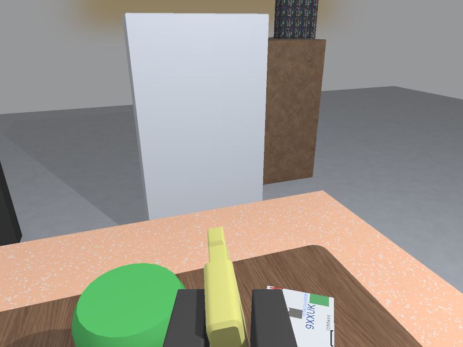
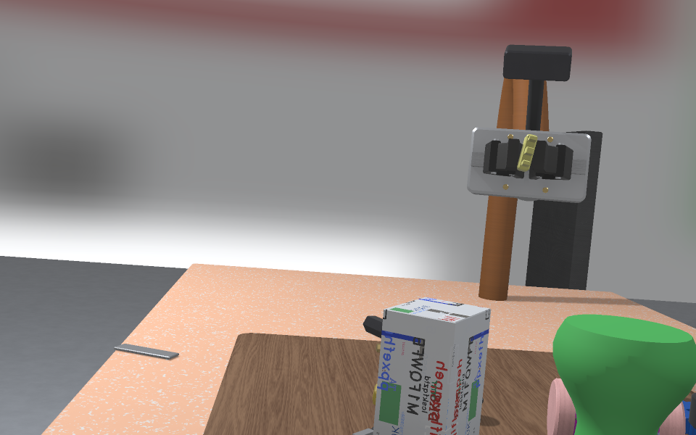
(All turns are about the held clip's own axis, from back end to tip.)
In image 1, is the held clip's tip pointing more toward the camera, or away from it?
Away
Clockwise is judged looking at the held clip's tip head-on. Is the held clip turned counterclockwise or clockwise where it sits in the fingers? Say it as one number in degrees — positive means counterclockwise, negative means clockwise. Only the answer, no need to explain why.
-10
